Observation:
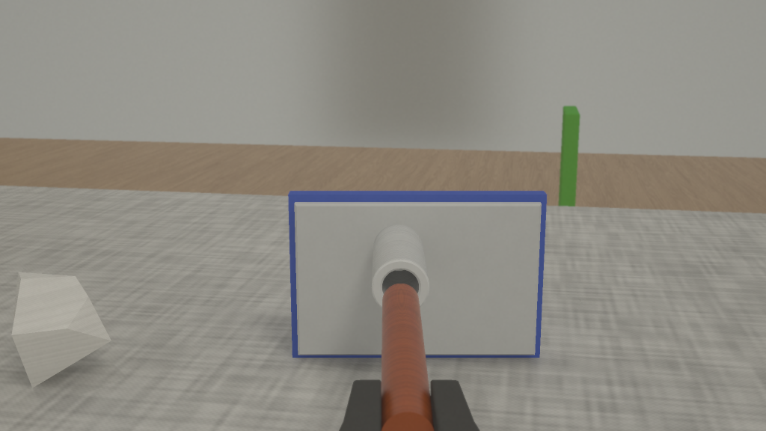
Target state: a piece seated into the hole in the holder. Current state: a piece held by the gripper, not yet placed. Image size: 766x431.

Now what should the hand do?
It's lined up and straight, so slide it straight in.
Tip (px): (400, 301)
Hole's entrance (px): (400, 287)
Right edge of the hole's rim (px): (419, 286)
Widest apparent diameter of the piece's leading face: 37 px
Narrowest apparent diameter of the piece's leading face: 35 px
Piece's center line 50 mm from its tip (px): (405, 395)
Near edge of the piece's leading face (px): (399, 283)
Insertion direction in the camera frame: [0.00, -0.23, 0.97]
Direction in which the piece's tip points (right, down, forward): [0.00, -0.23, 0.97]
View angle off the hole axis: 18°
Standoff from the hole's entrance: 9.5 mm
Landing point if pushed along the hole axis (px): (399, 288)
